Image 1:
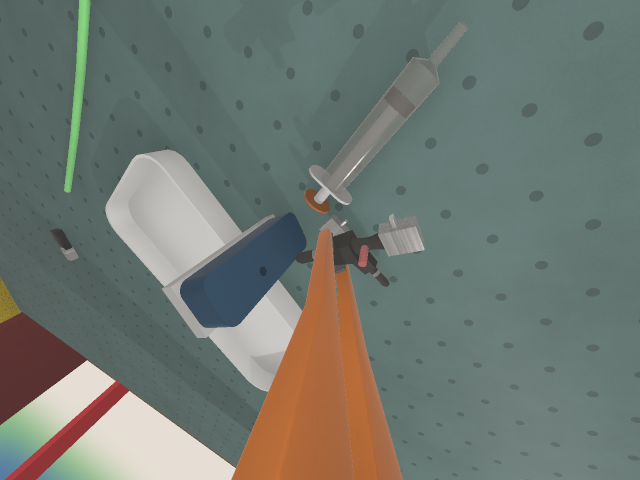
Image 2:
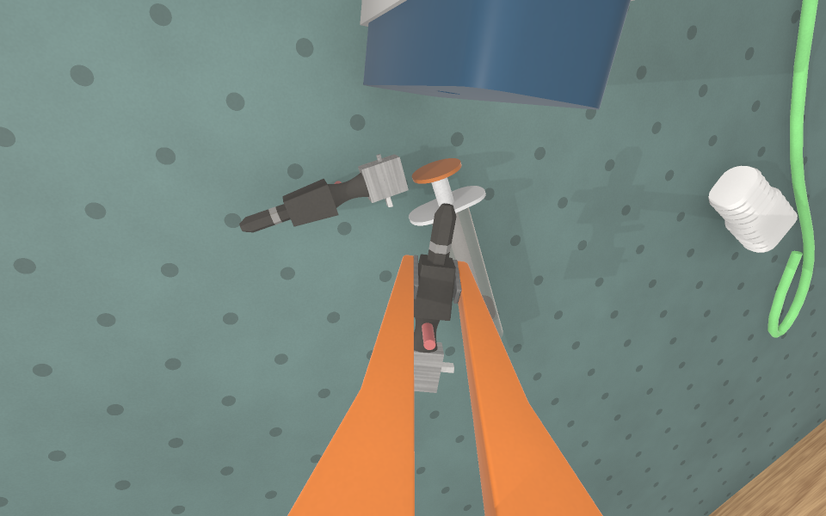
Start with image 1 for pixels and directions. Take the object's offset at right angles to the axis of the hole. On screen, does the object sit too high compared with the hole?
Yes
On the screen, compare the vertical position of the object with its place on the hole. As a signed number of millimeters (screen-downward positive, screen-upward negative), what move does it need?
+2.7 mm
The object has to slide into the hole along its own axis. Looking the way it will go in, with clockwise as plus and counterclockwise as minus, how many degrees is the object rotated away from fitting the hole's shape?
-16.6°
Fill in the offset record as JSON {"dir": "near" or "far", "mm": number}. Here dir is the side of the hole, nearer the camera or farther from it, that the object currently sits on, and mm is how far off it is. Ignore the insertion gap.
{"dir": "near", "mm": 3.7}
